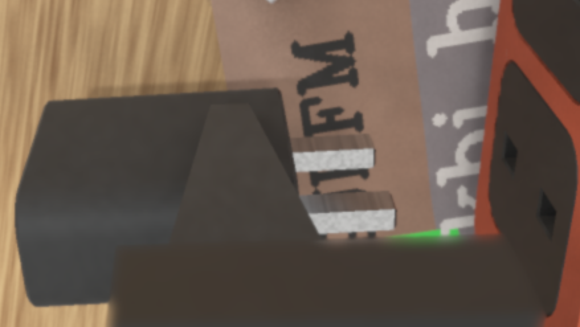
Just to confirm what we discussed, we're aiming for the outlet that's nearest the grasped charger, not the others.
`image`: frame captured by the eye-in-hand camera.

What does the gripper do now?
Move the grasped charger 1.6 mm down in the image. Then slide it straight in.

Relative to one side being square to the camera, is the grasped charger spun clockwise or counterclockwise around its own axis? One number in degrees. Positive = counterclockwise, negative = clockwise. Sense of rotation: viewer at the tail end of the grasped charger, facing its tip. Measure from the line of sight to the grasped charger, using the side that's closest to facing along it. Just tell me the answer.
-29.5

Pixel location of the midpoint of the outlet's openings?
(526, 182)

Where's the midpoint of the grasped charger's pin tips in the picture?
(383, 178)

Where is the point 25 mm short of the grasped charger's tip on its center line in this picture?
(243, 186)

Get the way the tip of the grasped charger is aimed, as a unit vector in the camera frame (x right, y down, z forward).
[1.00, -0.05, -0.02]

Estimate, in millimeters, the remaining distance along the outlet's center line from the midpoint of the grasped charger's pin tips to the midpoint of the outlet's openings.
25.6 mm

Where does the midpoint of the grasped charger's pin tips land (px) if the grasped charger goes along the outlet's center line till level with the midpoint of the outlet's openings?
(525, 174)

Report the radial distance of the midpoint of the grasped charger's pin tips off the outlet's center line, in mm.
1.6
